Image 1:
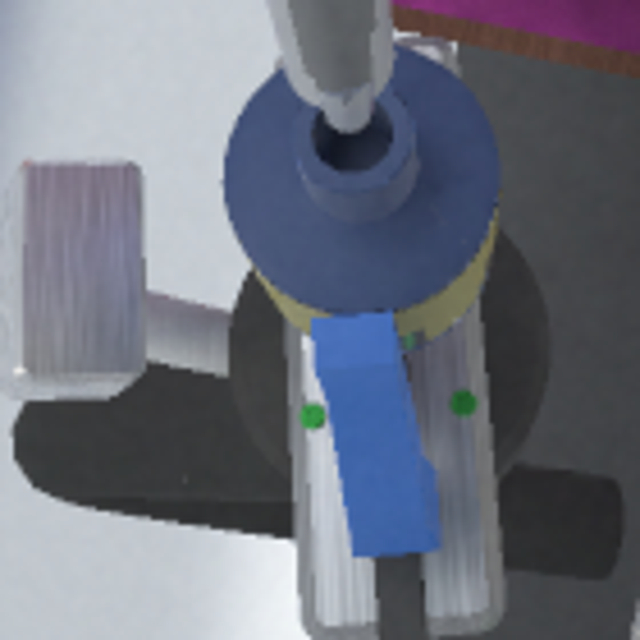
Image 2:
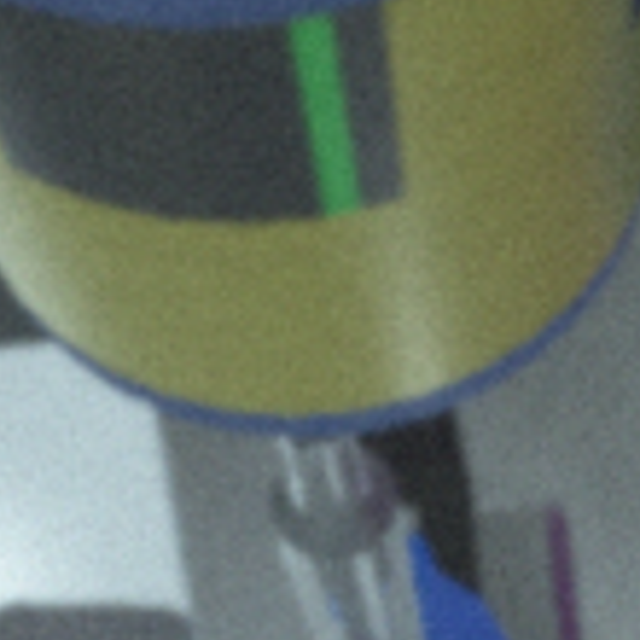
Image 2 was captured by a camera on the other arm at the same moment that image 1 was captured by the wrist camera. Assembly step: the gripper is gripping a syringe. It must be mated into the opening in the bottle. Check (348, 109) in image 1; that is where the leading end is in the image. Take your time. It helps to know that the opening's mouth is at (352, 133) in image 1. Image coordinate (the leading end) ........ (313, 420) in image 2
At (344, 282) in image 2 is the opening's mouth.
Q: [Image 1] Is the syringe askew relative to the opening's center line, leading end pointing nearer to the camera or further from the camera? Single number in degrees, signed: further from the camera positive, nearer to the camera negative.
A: 0

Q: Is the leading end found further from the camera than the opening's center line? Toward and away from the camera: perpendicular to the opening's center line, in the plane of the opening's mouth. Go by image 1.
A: No
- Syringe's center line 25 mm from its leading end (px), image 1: (333, 26)
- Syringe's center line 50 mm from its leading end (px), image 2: (365, 620)
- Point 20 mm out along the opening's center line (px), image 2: (368, 413)
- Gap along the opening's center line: 2.31 cm
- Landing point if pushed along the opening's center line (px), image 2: (275, 271)
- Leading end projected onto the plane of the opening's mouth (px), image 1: (361, 168)
